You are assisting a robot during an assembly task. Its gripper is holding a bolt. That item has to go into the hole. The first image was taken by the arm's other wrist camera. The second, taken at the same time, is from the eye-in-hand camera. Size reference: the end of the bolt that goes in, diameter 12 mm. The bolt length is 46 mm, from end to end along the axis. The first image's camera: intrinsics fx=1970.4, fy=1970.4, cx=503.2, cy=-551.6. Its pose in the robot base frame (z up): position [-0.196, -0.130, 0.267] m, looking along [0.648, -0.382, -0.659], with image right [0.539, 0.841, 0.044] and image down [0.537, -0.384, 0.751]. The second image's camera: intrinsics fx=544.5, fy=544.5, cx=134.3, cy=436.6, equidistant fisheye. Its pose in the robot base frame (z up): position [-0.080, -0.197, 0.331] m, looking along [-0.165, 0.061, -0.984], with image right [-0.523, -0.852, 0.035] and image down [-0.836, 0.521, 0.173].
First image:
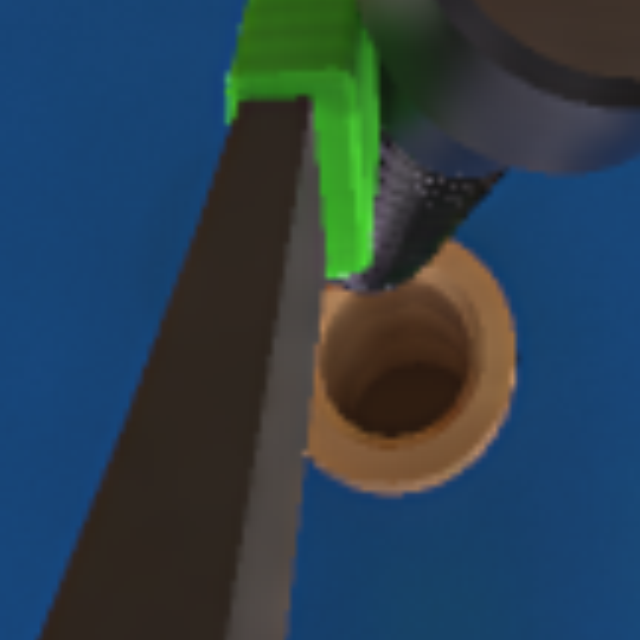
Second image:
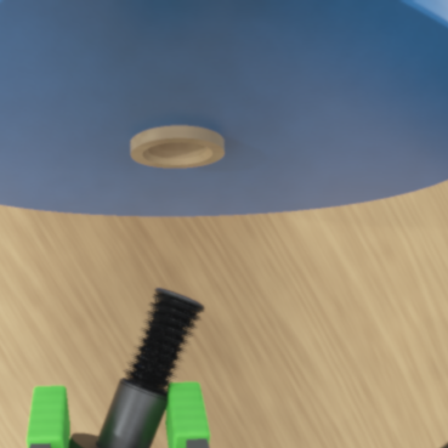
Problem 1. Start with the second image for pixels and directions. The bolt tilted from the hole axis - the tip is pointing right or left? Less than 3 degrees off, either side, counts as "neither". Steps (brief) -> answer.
Tip at [180, 297]
30 mm back along its center line: [130, 426]
If it were straight, that would be at [182, 435]
The difference has a component of 51.8 px left
At about 4.58 px/mm, that's 51.8 / 4.58 = 11.3 mm
Its tail end leans asin(11.3 / 30) = 22° that way, so its tip points right
Answer: right
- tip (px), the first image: [361, 213]
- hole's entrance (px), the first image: [394, 351]
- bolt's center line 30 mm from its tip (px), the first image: [501, 31]
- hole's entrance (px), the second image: [177, 154]
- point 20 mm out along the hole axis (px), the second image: [180, 240]
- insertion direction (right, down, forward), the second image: [-0.02, -0.98, -0.17]
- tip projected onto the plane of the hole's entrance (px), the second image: [176, 153]
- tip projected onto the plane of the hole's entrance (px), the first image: [398, 353]

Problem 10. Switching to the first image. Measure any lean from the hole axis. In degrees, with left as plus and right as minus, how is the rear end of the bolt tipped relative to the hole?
-22°

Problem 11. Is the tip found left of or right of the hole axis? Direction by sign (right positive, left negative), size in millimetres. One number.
0.3
